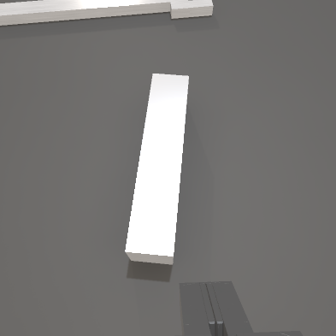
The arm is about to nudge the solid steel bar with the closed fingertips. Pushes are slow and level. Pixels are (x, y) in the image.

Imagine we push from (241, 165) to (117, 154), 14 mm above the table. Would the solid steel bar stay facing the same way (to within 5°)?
No
